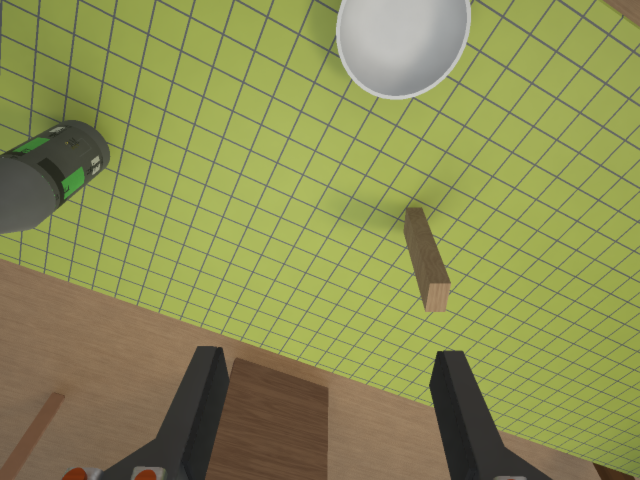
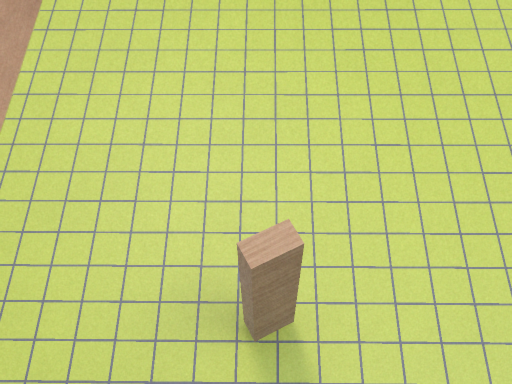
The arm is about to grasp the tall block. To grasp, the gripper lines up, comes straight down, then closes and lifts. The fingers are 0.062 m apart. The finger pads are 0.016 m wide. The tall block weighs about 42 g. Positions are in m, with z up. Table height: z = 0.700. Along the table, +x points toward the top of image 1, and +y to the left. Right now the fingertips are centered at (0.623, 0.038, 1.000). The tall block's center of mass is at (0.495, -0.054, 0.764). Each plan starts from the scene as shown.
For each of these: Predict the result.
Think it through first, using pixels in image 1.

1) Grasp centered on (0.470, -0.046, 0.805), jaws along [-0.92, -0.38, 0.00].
Open fingertips: (410, 277) and (427, 323)
Their height above the table: 0.105 m
Way in: clear.
The fingers overlap it by 0.023 m from their tips.
They only catch its edge, so the first finger pushes it aside.
Answer: A finger catches its edge, and pushes it aside.

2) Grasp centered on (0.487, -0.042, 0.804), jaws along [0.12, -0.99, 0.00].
Open fingertips: (382, 288) and (452, 284)
Their height above the table: 0.104 m
Way in: clear.
The fingers overlap it by 0.023 m from their tips.
Width at the pads: 0.020 m
Once gripped, the pads press on it head-on.
Weight: about 42 g
Center of mass: (423, 253), 0.006 m horizontally from the middle of where it's gripped
The pads can hold that.
Answer: It's held firmly, and lifts cleanly.

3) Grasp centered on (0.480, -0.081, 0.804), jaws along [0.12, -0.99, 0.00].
Open fingertips: (424, 295) and (494, 291)
Their height above the table: 0.104 m
Way in: a finger hits the tall block at (429, 307).
Answer: A finger hits the tall block on the way in.

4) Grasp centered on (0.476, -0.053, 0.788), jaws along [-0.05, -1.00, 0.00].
Open fingertips: (391, 282) and (456, 286)
Their height above the table: 0.088 m
Way in: clear.
The fingers overlap it by 0.039 m from their tips.
Width at the pads: 0.017 m
Once gripped, the pads press on it head-on.
Weight: about 42 g
Center of mass: (423, 253), 0.015 m horizontally from the middle of where it's gripped
The pads can hold that.
Answer: It's held firmly, and lifts cleanly.

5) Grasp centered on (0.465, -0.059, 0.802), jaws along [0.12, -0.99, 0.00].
Open fingertips: (398, 306) and (465, 301)
Their height above the table: 0.102 m
Way in: clear.
Between the pads: nothing. They close 0.006 m to the side of it.
Answer: The fingers miss it, and close on air.

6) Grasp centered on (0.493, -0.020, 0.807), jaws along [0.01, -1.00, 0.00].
Open fingertips: (358, 283) and (428, 283)
Their height above the table: 0.107 m
Way in: a finger hits the tall block at (435, 292).
Answer: A finger hits the tall block on the way in.
